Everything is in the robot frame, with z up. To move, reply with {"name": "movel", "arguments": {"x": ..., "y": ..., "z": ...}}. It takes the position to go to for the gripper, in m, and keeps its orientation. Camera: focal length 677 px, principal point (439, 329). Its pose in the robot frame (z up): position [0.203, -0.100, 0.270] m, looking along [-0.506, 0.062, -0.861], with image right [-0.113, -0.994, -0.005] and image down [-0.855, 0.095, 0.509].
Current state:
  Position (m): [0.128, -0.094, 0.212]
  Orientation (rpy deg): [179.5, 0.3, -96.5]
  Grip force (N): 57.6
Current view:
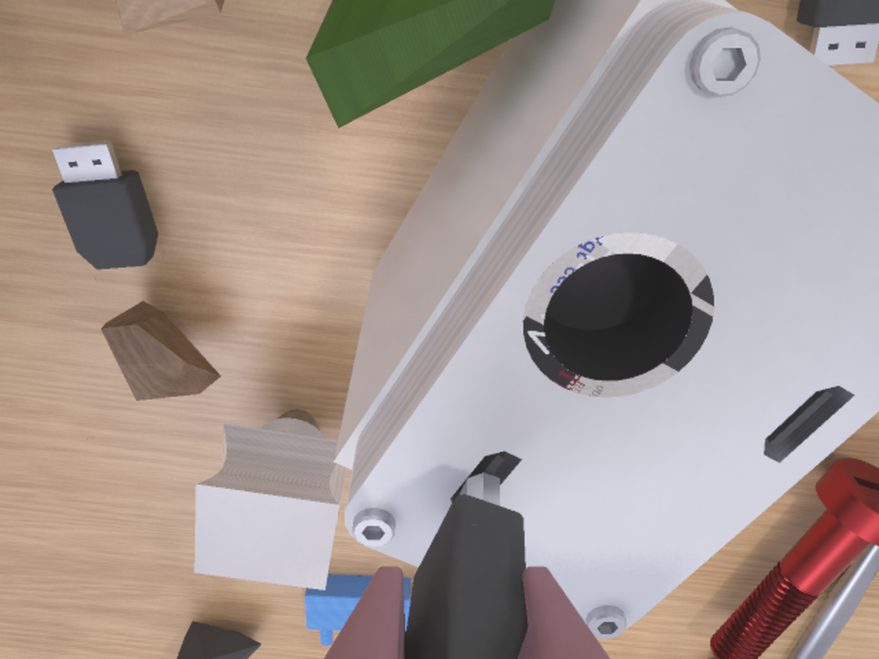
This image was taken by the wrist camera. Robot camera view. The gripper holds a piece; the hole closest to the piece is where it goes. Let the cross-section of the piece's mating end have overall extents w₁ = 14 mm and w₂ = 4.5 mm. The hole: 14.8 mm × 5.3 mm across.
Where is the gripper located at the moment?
[0.128, -0.094, 0.212]
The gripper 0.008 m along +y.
{"name": "movel", "arguments": {"x": 0.128, "y": -0.086, "z": 0.212}}
